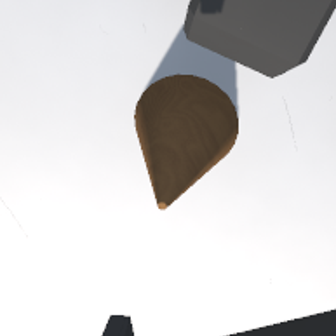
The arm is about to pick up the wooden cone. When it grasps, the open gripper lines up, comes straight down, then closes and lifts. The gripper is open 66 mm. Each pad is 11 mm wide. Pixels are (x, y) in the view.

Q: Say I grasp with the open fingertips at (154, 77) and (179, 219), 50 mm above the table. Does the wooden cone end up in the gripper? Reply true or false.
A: true
